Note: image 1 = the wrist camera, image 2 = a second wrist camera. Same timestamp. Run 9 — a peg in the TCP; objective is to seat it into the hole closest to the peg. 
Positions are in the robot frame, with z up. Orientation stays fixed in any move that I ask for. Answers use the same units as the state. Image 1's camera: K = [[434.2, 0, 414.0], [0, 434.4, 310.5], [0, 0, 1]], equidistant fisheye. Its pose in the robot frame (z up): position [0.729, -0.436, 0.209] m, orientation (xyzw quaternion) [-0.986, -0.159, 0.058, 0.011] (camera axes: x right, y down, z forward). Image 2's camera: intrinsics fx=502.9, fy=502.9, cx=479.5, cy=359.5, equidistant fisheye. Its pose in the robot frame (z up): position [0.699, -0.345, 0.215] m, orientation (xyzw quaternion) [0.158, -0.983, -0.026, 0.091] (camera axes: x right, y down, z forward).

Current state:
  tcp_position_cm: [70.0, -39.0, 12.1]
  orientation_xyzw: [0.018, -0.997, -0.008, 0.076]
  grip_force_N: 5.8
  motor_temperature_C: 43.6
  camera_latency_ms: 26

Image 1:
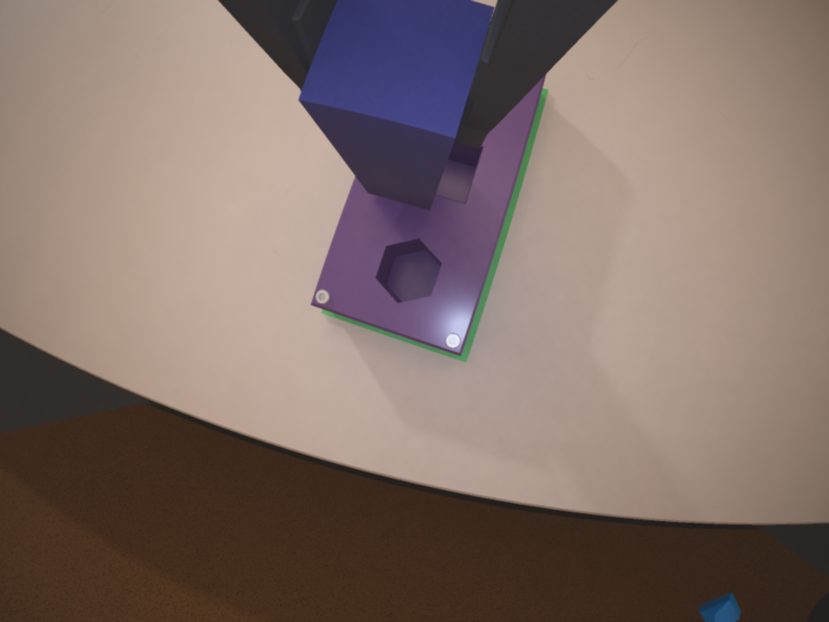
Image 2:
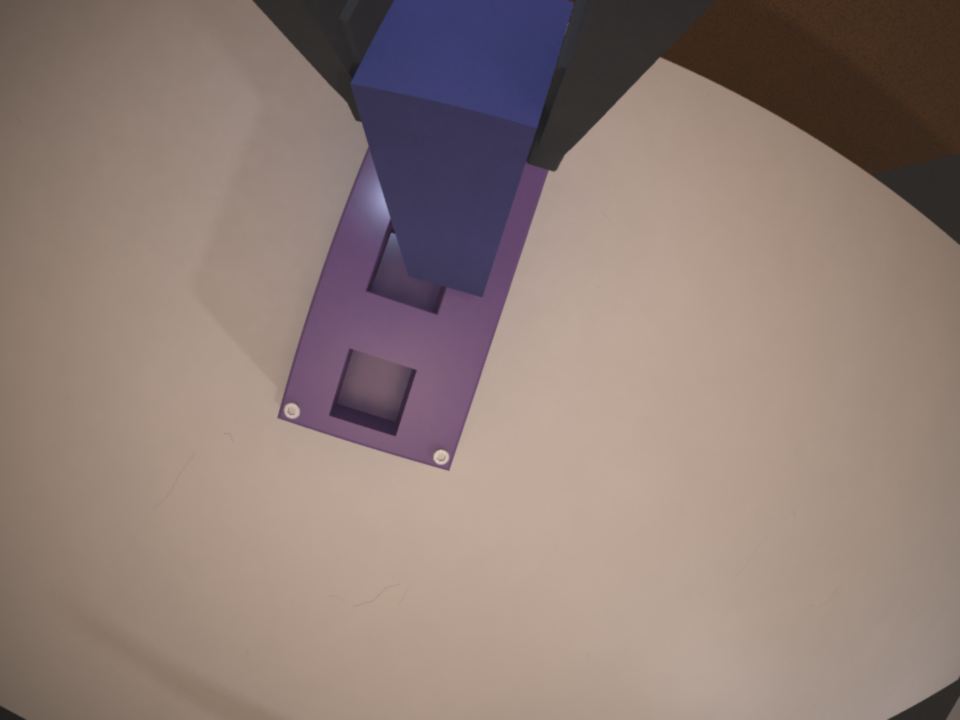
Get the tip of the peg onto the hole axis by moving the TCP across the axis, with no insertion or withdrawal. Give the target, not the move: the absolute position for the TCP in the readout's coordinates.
[71.3, -38.0, 12.1]

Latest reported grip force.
5.8 N
